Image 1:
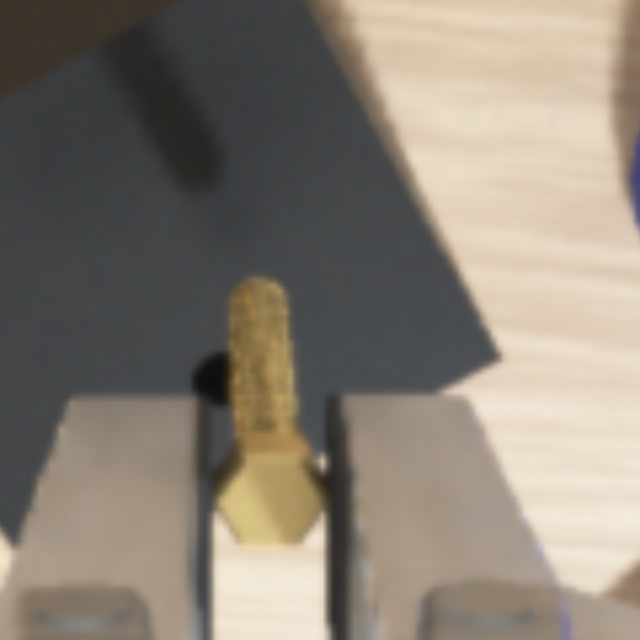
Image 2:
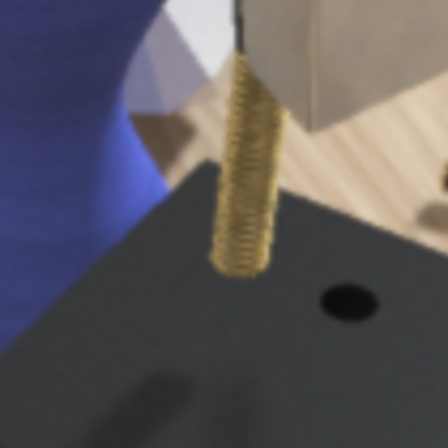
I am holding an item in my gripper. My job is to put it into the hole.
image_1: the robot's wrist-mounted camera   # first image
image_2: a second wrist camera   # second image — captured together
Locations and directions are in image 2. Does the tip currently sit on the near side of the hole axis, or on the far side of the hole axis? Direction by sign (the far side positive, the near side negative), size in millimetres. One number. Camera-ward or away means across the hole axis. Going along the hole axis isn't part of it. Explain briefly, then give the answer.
Image 2: tip at (239, 260), hole at (349, 303)
Image 1: tip at (257, 304), hole at (222, 379)
Let g be the gap along the axis, d the offset away from image 2's camera, and s the offset to the right in image 2
s ≈ -8.1 mm
In image 2 it looks 2.2 mm out along the axis: 0.77 g + 0.64 d + 0.02 s = 2.2
In image 1 it looks 3.6 mm across the axis (right is positive): 0.66 d - 0.75 s = 3.6
Solving: g = 6.2 mm, d = -3.7 mm
=> -3.7
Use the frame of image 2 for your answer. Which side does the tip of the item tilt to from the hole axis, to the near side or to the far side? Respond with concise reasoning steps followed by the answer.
Tip at (239, 260)
10 mm back along its center line: (252, 152)
If it were straight, that would be at (244, 143)
The difference has a component of 7.9 px to the near side
At about 8.9 px/mm, that's 7.9 / 8.9 = 0.9 mm
Its tail end leans asin(0.9 / 10) = 5° that way, so its tip points to the far side
=> Far side
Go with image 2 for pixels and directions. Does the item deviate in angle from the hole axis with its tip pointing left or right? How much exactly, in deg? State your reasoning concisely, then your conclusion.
Tip at (239, 260)
10 mm back along its center line: (252, 152)
If it were straight, that would be at (244, 143)
The difference has a component of 8.8 px right
At about 14.96 px/mm, that's 8.8 / 14.96 = 0.6 mm
Its tail end leans asin(0.6 / 10) = 3° that way, so its tip points left
=> Left, 3°
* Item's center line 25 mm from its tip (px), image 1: (269, 483)
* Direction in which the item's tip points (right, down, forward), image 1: [0.00, -0.48, 0.88]
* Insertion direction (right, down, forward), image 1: [-0.11, -0.48, 0.87]
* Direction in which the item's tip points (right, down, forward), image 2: [-0.14, 0.63, 0.77]
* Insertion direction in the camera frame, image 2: [-0.08, 0.70, 0.71]
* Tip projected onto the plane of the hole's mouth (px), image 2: (236, 327)
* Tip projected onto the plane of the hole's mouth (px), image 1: (244, 266)
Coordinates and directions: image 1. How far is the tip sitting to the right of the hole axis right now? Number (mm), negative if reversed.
3.8
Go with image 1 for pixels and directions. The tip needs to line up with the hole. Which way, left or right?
Left
